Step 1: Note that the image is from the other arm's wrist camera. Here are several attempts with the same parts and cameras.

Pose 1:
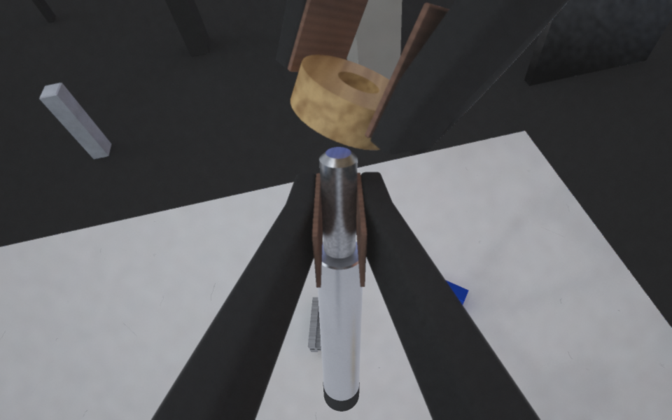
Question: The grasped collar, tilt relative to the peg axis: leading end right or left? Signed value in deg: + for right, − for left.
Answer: -21
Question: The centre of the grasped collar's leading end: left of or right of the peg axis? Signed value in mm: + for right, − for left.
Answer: 1.9
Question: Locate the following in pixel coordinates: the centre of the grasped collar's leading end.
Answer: (344, 118)
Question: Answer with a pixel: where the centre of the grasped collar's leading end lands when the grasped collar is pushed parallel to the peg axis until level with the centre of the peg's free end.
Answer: (344, 150)

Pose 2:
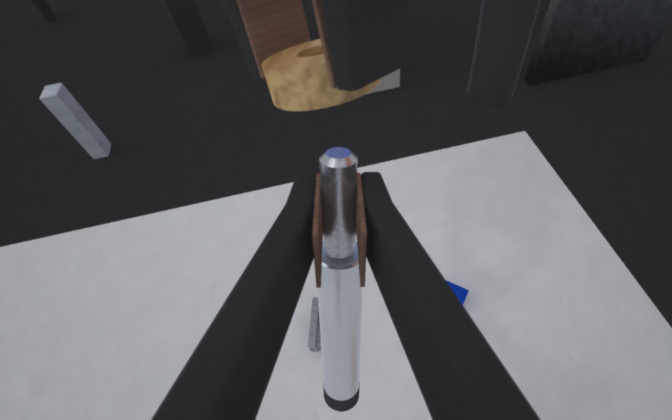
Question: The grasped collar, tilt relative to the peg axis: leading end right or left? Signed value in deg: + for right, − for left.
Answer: 11
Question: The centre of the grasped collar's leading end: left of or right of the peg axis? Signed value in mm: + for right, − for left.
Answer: -3.2
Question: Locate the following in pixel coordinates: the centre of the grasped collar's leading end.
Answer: (326, 89)
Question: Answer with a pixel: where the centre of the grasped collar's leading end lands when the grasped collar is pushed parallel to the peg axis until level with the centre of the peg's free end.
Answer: (328, 140)

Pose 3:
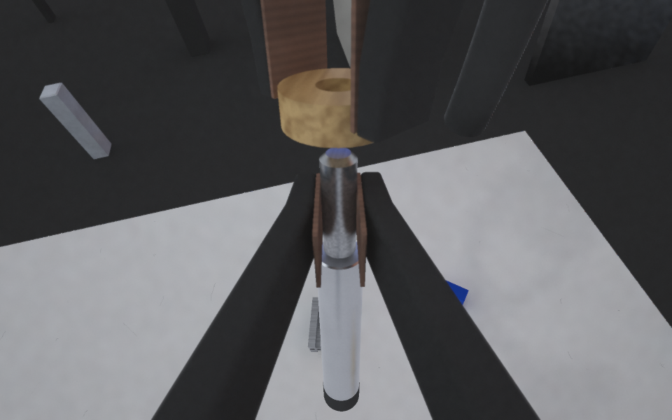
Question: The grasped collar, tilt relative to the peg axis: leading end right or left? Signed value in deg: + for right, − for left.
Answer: 0
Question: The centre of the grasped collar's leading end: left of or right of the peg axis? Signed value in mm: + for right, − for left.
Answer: 0.0
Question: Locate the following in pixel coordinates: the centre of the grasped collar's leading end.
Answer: (338, 123)
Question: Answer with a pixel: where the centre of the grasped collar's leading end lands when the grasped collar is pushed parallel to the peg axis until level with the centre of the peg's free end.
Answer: (338, 152)

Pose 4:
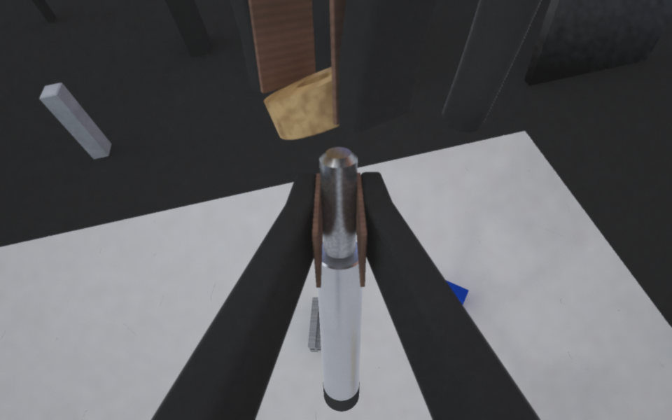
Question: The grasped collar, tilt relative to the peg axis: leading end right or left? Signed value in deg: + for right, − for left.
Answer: 20
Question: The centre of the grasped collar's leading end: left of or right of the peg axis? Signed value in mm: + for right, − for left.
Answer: -2.3
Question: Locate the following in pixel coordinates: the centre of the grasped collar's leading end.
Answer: (330, 115)
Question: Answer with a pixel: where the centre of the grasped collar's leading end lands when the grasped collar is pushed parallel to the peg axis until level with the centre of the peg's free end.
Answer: (330, 145)

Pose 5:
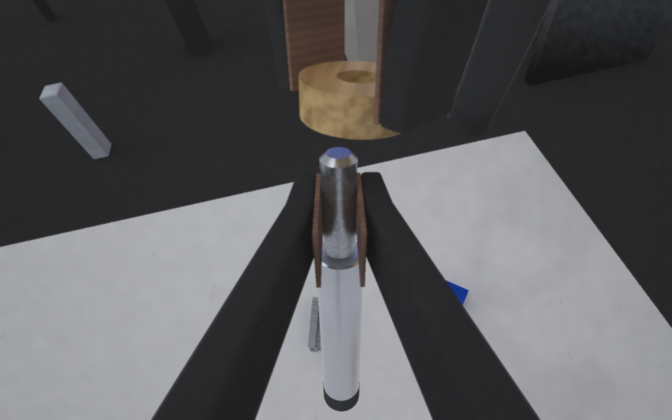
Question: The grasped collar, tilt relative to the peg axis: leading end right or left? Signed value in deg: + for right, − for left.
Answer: -3
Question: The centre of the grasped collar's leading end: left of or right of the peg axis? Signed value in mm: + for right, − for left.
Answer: 5.3
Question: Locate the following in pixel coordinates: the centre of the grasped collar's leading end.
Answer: (356, 115)
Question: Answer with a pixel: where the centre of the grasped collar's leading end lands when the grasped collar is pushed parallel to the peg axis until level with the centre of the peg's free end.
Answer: (355, 150)

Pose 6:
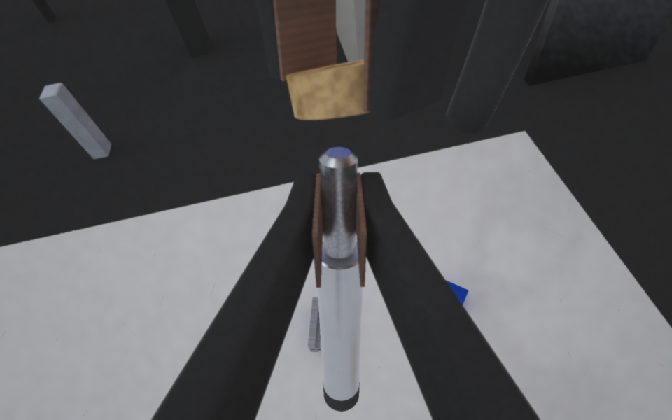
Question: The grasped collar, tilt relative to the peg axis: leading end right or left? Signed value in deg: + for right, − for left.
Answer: 9
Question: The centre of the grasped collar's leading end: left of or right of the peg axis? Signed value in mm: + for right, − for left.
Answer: 3.8
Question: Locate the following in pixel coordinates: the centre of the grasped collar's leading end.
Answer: (351, 106)
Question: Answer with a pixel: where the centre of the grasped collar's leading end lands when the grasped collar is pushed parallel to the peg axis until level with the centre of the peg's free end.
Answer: (350, 151)

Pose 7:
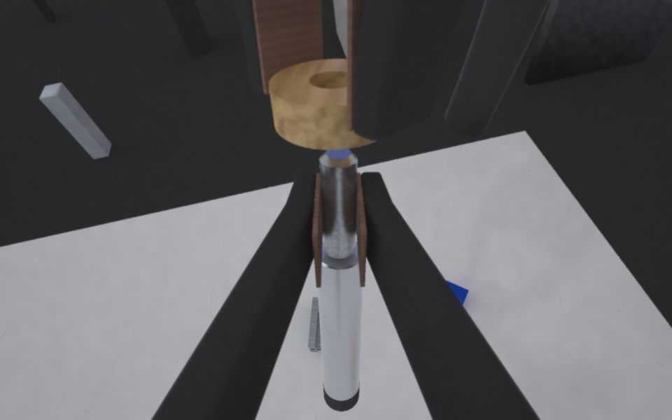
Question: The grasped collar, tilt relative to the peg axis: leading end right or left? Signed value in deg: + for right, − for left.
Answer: 1
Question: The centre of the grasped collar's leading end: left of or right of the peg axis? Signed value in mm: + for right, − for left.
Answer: -1.0
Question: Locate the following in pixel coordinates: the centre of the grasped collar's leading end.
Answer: (334, 120)
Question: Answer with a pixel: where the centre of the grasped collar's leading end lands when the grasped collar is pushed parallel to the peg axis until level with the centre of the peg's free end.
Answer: (335, 160)

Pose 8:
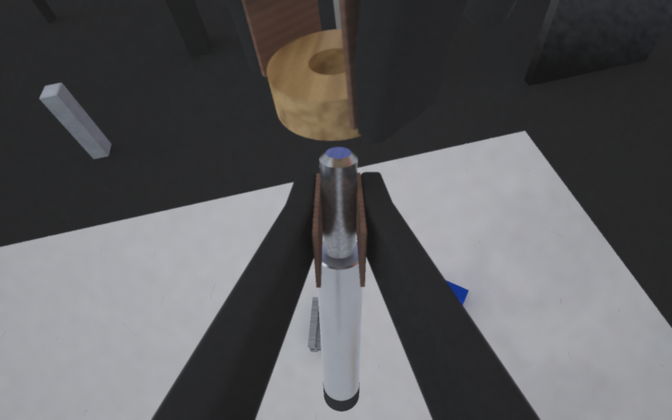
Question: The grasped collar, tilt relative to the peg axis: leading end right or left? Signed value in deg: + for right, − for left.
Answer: 5
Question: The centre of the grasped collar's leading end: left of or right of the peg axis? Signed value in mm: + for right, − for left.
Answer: 0.0
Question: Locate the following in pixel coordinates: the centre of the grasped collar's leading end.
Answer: (337, 100)
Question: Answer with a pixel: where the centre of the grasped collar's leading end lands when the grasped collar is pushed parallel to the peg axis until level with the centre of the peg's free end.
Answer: (338, 161)
